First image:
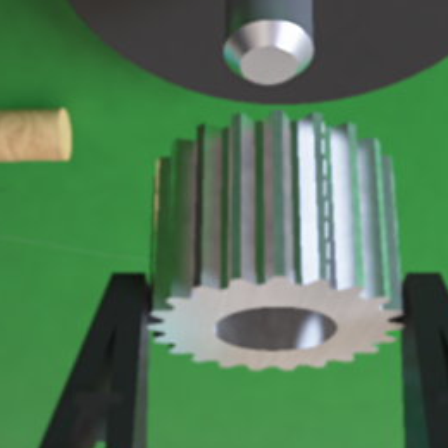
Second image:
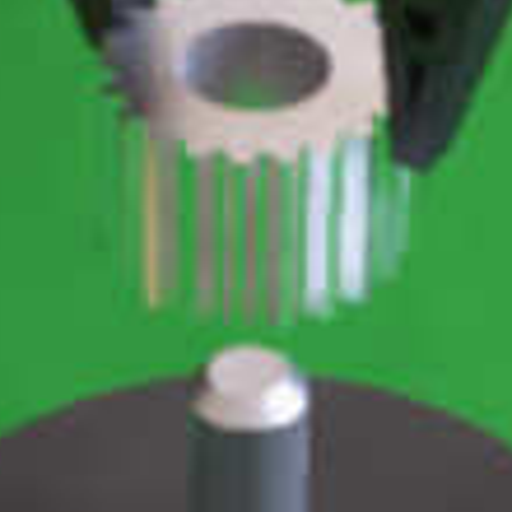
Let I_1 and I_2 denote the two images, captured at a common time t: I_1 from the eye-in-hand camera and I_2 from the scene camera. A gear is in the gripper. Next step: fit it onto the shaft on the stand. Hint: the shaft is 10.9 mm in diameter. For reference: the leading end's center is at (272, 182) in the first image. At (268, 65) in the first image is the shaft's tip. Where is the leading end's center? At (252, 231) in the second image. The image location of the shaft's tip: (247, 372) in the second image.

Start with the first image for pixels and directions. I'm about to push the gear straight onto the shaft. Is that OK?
Yes. It's lined up and straight, so slide it straight on.
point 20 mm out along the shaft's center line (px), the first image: (270, 210)
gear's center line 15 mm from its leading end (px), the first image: (274, 303)
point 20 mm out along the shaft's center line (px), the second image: (249, 197)
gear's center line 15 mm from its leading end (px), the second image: (254, 94)
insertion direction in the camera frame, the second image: [-0.04, 0.83, 0.56]
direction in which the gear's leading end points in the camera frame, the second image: [-0.05, 0.82, 0.56]
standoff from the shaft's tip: 16.4 mm
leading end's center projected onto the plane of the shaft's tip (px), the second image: (250, 373)
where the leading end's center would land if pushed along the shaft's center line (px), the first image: (271, 65)
